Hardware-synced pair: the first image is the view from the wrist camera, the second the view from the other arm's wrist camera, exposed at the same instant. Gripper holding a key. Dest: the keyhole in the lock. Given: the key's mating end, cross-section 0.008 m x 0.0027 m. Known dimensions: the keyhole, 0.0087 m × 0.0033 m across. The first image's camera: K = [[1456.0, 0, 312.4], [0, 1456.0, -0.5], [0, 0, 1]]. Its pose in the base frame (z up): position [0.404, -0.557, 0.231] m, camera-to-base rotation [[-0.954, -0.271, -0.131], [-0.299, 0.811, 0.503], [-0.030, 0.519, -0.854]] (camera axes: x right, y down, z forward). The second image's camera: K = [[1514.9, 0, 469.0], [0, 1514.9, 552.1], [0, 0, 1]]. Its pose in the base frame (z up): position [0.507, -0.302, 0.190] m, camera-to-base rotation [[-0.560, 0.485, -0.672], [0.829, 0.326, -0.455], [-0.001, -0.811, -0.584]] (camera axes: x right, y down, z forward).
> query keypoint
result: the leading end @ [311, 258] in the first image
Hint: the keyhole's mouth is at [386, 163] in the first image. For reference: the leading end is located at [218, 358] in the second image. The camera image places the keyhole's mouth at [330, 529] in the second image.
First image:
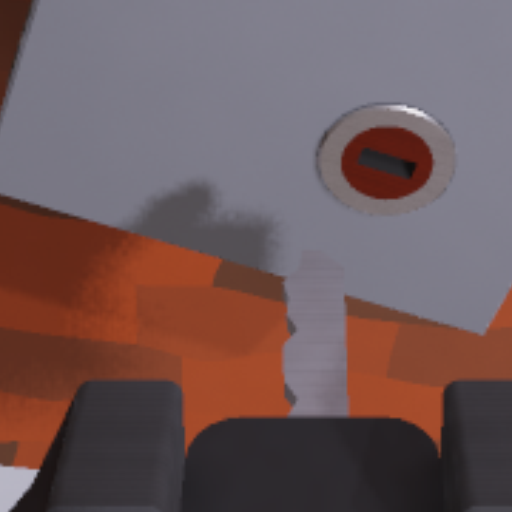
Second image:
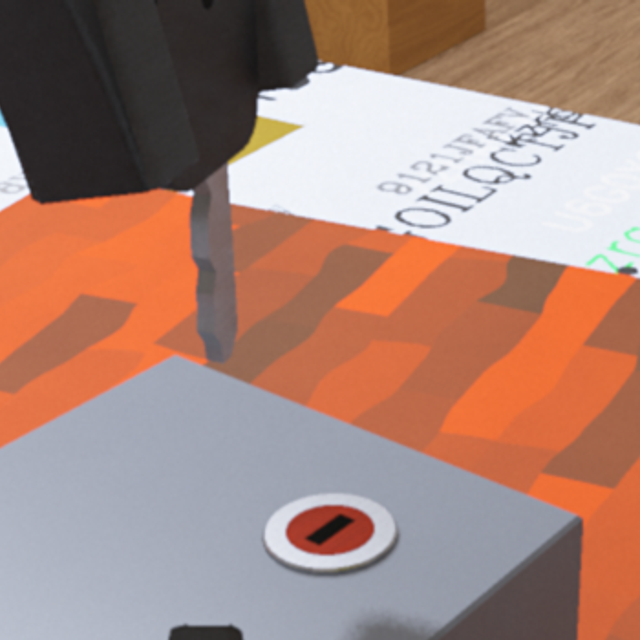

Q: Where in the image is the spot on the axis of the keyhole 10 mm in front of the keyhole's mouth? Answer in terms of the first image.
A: [387, 205]
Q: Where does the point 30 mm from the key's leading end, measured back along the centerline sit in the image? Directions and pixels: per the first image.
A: [312, 445]
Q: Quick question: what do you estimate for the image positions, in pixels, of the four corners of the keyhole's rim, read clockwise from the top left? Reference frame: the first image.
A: [363, 146], [417, 163], [409, 179], [356, 163]
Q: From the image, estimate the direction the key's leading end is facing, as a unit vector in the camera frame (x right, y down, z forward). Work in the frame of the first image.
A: [0.00, -0.54, 0.84]
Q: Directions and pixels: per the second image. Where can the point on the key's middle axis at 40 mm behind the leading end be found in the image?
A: [199, 71]
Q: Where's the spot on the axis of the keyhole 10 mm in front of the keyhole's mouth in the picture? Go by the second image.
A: [326, 475]
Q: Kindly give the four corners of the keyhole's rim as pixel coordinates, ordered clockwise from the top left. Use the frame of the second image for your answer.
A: [303, 538], [340, 513], [356, 520], [319, 546]
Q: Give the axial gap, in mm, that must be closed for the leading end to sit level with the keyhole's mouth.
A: 34.0 mm
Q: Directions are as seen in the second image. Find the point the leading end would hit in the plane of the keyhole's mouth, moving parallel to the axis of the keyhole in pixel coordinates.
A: [240, 555]
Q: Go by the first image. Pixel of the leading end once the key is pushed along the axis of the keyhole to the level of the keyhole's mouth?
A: [318, 104]
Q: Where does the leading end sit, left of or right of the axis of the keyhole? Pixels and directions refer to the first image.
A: Left
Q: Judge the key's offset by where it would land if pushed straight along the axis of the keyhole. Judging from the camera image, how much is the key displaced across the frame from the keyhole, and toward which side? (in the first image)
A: 10.3 mm toward the left
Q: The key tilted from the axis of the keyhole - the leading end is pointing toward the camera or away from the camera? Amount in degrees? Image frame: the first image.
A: Toward, 1 degree
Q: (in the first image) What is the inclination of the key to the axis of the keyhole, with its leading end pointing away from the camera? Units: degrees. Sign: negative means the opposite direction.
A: -1
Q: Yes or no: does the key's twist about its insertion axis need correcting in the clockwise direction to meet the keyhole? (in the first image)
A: Yes
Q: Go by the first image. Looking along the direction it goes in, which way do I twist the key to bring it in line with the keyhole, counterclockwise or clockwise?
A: Twist it 20° clockwise.
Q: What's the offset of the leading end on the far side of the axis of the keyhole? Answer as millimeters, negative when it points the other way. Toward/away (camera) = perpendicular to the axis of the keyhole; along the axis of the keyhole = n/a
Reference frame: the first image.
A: -10.7
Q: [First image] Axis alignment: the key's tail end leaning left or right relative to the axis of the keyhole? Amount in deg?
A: Right, 2 degrees
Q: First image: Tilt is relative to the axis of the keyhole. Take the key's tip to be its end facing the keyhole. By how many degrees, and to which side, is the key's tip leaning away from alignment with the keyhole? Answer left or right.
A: 2 degrees, left
